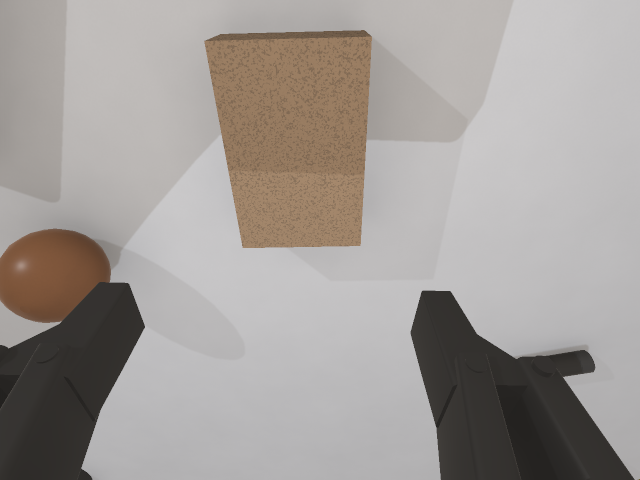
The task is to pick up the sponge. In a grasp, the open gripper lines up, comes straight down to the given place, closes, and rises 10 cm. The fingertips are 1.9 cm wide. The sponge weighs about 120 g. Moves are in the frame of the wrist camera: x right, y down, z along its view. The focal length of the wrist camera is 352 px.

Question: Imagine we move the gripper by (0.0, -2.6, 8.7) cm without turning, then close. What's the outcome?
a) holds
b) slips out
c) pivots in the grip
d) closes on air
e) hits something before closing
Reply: a

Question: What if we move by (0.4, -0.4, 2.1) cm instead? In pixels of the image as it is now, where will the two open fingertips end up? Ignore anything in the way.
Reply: (178, 284) and (409, 290)

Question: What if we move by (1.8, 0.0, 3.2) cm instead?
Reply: (228, 290) and (439, 296)
